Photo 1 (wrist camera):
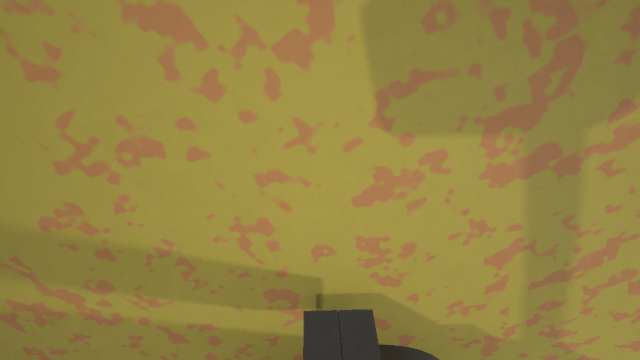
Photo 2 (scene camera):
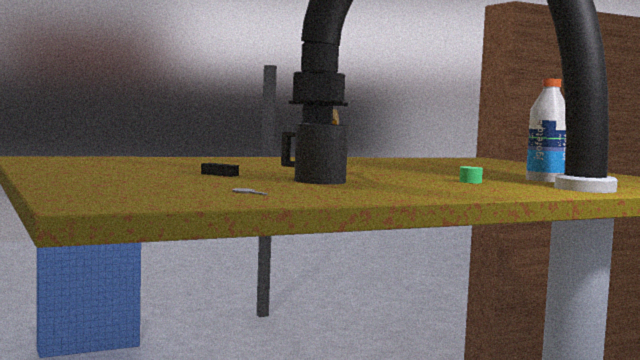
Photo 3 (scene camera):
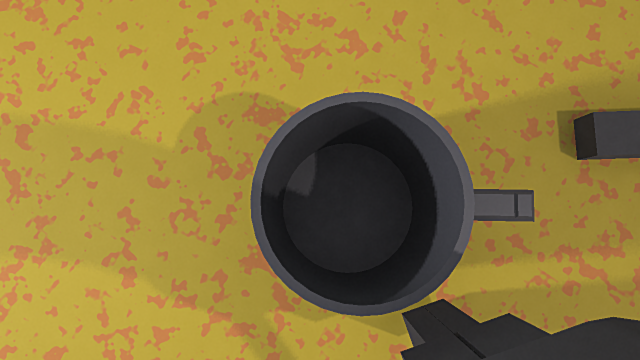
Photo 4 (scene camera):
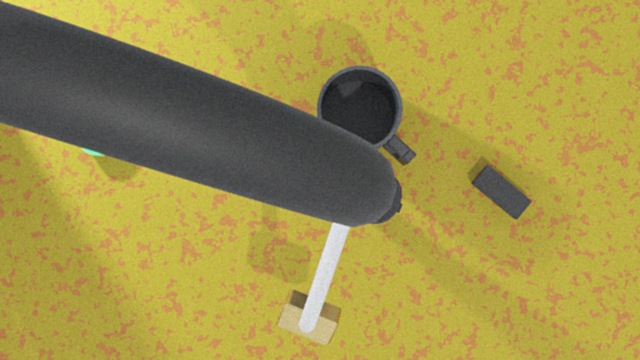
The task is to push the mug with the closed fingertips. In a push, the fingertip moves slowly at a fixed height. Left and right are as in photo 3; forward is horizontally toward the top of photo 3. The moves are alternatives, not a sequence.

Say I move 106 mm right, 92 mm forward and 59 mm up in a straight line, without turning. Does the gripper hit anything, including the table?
No

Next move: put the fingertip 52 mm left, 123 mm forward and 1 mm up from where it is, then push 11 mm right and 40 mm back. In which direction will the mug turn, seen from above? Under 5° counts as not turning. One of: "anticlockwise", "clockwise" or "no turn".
no turn

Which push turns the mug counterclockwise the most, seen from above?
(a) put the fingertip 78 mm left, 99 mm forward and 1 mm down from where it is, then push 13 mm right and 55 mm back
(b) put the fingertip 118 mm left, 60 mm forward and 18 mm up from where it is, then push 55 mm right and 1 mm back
(a)

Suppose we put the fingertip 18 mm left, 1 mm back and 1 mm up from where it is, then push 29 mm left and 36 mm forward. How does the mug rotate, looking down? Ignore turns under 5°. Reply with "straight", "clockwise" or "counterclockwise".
clockwise

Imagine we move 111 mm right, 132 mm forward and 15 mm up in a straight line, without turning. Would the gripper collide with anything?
Yes

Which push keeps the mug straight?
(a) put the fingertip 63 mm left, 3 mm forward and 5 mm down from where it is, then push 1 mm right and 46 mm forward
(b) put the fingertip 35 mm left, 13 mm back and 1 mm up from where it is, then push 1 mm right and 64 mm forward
(b)
